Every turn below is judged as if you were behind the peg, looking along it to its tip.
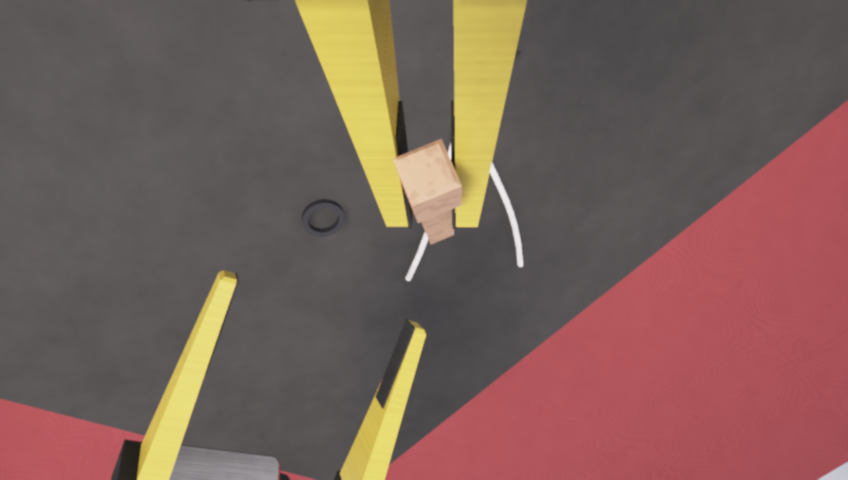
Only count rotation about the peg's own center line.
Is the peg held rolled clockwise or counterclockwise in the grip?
counterclockwise
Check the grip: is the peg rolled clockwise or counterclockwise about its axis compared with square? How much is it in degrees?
counterclockwise, 23.0 deg
